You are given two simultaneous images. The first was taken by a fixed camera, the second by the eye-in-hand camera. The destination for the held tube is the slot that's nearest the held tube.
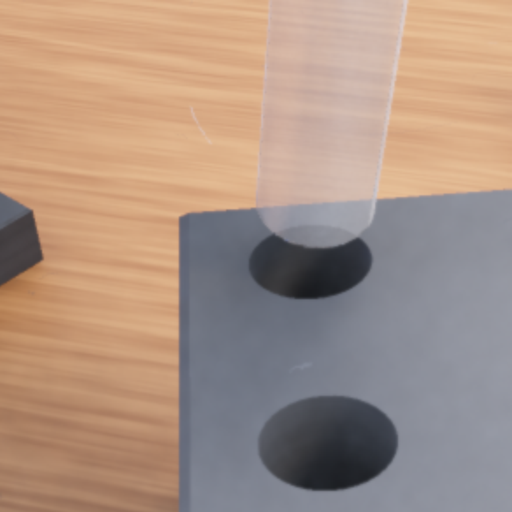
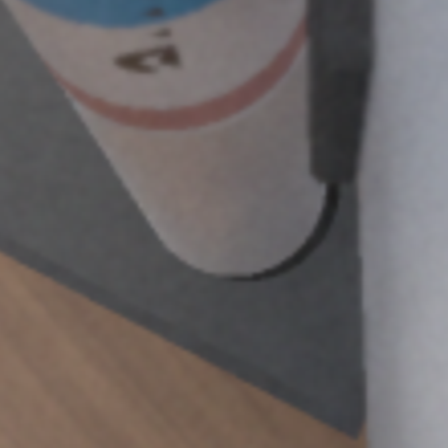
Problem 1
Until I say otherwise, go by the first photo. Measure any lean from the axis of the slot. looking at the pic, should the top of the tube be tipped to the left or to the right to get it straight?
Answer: left
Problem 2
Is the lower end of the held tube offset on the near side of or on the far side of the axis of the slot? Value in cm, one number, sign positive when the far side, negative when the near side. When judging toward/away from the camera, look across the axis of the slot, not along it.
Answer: 0.04
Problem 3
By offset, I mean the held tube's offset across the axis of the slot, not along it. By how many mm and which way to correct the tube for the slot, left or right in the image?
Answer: 0.9 mm left
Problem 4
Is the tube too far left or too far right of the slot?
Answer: right
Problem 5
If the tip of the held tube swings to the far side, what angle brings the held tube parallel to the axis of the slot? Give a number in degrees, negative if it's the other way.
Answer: -8
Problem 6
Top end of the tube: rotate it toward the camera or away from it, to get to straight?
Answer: Away
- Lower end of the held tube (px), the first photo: (314,210)
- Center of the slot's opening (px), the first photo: (310,261)
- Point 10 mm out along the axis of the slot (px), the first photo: (307,198)
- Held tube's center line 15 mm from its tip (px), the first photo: (324,118)
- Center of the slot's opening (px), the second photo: (247,182)
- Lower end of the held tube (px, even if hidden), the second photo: (235,181)
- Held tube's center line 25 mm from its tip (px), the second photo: (213,114)
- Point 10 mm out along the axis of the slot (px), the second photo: (246,181)
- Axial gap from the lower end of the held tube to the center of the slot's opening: 0.78 cm
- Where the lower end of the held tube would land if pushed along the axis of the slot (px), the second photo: (236,181)
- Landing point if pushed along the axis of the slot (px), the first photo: (316,259)
